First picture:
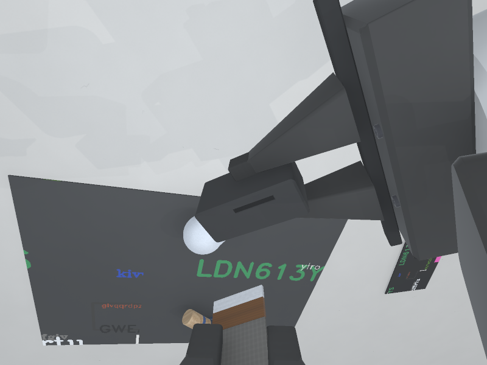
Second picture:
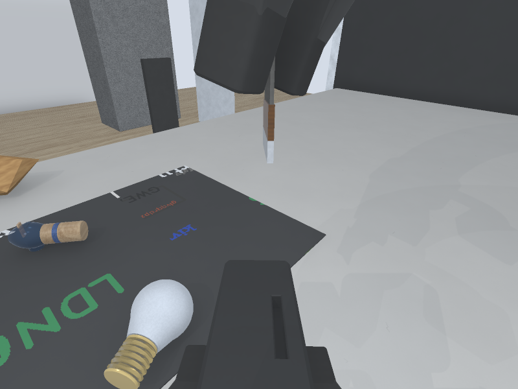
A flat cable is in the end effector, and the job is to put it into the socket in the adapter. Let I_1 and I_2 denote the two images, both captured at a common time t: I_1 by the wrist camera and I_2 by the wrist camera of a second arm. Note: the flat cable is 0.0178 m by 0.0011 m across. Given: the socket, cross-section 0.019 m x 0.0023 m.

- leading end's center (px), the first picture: (237, 294)
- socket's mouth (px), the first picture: (253, 204)
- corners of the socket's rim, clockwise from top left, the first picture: (232, 210), (272, 195), (275, 199), (235, 213)
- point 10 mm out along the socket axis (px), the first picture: (252, 221)
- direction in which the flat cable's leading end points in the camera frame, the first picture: [-0.02, -0.56, 0.83]
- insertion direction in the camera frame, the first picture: [0.06, -0.59, 0.81]
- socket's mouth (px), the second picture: (278, 322)
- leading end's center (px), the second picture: (267, 151)
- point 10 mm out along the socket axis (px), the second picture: (280, 283)
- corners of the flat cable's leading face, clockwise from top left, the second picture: (262, 143), (267, 143), (273, 163), (267, 163)
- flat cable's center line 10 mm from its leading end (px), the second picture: (268, 101)
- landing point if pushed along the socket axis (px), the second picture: (263, 304)
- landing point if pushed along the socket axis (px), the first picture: (244, 214)
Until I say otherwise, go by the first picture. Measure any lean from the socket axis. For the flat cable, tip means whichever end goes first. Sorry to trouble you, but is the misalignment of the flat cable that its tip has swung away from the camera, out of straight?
Yes
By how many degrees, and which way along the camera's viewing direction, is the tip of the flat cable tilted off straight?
2° away from the camera
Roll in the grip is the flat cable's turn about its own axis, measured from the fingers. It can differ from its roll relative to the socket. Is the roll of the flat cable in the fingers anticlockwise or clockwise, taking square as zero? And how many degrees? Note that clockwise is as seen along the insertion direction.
anticlockwise, 30°
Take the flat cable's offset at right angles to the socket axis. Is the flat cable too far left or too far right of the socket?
left
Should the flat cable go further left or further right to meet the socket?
right
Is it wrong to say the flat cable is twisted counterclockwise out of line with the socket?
No
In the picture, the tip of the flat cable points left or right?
left
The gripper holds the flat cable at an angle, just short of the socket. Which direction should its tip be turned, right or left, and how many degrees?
Right, 5 degrees
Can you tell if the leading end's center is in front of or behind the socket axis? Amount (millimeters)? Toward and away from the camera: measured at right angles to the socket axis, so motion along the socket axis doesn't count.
behind, 5.8 mm
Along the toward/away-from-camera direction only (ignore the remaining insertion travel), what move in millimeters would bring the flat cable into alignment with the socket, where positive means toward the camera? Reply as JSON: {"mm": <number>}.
{"mm": 5.8}
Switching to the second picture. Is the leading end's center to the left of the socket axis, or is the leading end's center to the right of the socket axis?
left
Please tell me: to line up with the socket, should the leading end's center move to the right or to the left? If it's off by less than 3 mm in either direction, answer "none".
right
